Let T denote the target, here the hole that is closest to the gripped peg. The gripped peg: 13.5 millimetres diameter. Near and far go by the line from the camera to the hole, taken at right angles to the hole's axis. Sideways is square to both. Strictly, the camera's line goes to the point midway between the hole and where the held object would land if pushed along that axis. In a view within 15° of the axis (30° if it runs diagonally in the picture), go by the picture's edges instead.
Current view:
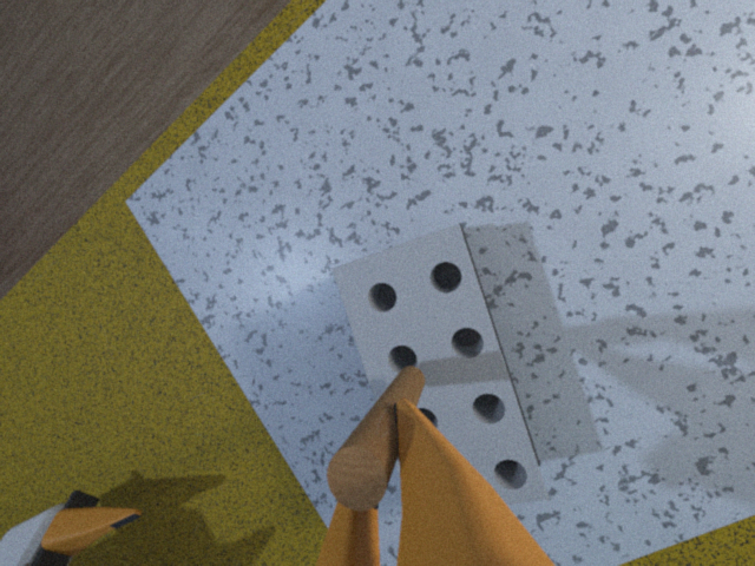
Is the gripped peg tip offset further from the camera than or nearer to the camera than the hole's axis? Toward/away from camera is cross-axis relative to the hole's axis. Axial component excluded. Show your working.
Leading end at (411, 380), hole at (402, 359)
Gap along the axis ≈ 10.9 mm
Pushed straight in, it lands at (414, 372)
Its miss has a component of 5.9 px further from the camera
Scale that way ≈ 1.84 px/mm
Offset = 5.9 / 1.84 = 3.2 mm
=> further

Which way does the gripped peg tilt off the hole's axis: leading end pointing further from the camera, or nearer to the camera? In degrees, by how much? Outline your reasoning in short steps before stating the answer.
Leading end at (411, 380)
50 mm back along its center line: (392, 413)
If it were straight, that would be at (390, 431)
The difference has a component of 16.4 px nearer to the camera
At about 2.71 px/mm, that's 16.4 / 2.71 = 6.1 mm
Its tail end leans asin(6.1 / 50) = 7° that way, so its leading end points further from the camera
=> further, 7 degrees
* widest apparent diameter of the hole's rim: 30 px
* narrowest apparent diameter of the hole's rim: 28 px
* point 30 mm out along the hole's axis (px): (390, 380)
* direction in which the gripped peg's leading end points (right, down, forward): [0.22, 0.05, 0.97]
